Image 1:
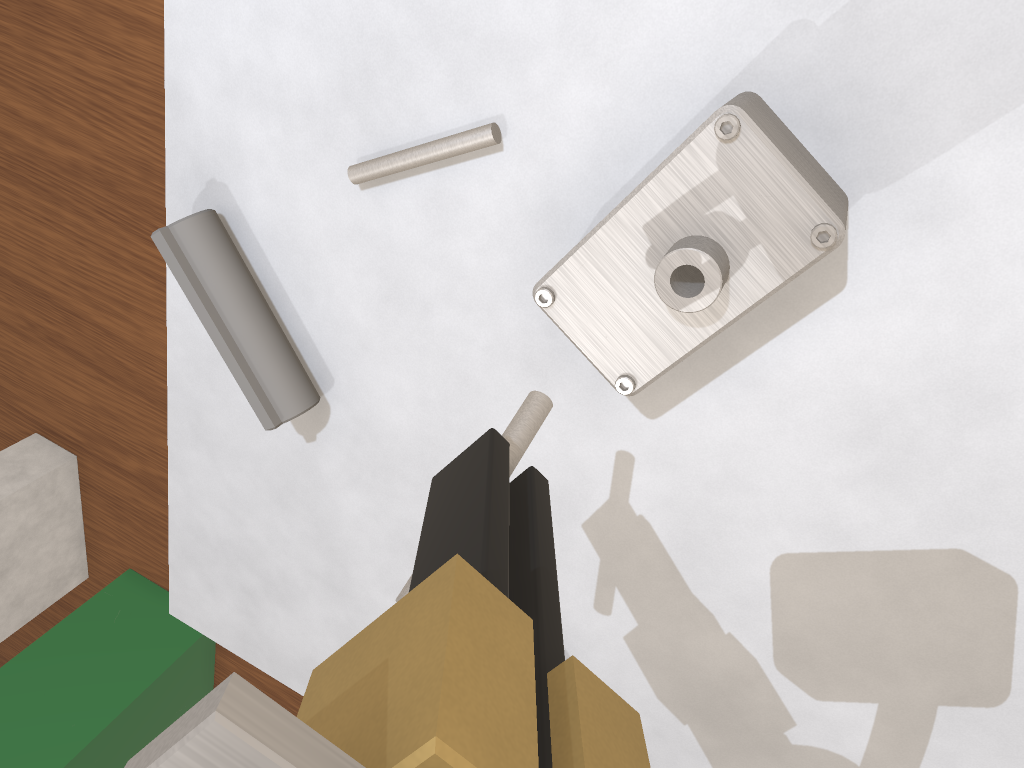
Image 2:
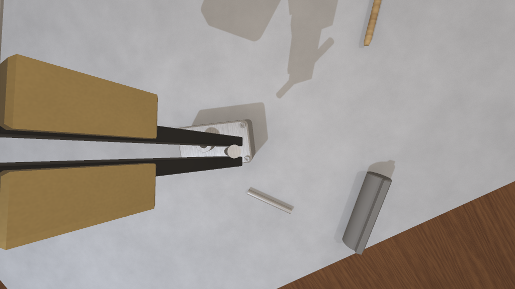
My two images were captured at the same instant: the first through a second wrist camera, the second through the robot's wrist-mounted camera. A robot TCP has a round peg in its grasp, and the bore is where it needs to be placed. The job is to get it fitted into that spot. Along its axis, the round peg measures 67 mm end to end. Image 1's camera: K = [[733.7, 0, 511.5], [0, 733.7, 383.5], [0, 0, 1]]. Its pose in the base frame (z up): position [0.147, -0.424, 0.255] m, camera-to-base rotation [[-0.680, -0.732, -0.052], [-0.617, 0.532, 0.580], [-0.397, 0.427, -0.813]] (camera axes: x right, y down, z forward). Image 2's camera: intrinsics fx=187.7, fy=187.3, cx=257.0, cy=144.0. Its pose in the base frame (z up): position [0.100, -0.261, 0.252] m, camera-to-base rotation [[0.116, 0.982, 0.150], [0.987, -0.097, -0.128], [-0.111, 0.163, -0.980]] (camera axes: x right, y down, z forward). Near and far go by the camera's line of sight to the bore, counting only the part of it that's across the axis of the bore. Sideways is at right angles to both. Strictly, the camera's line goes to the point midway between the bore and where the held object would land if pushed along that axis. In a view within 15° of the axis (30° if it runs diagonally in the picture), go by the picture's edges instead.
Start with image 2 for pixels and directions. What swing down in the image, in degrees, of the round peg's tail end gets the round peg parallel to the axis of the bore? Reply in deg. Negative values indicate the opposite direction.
+2

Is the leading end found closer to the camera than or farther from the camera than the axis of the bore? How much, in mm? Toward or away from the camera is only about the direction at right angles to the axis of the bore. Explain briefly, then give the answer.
Image 2: leading end at (228, 151), bore at (203, 143)
Image 1: leading end at (540, 400), bore at (687, 281)
Let g be the gap along the axis, d the offset away from image 2's camera, and s the offset downward in image 2
s ≈ 18.3 mm
In image 2 it looks -17.4 mm out along the axis: 0.41 g + 0.91 d - 0.09 s = -17.4
In image 1 it looks 47.5 mm out along the axis: 0.36 g - 0.93 d + 0.06 s = 47.5
Solving: g = 38.9 mm, d = -34.8 mm
Answer: Closer, 34.8 mm

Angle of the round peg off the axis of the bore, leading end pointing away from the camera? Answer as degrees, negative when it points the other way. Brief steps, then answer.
Leading end at (228, 151)
50 mm back along its center line: (232, 151)
If it were straight, that would be at (207, 166)
The difference has a component of 26.8 px closer to the camera
At about 1.48 px/mm, that's 26.8 / 1.48 = 18.1 mm
Its tail end leans asin(18.1 / 50) = 21° that way, so its leading end points farther from the camera
Answer: +21
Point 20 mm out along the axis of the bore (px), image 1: (671, 305)
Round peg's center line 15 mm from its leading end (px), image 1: (515, 440)
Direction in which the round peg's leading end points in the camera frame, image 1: [0.46, -0.69, 0.56]
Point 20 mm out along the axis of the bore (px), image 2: (195, 147)
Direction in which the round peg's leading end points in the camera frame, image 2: [-0.20, 0.04, 0.98]
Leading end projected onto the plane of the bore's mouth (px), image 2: (237, 144)
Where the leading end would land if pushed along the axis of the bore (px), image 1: (585, 346)
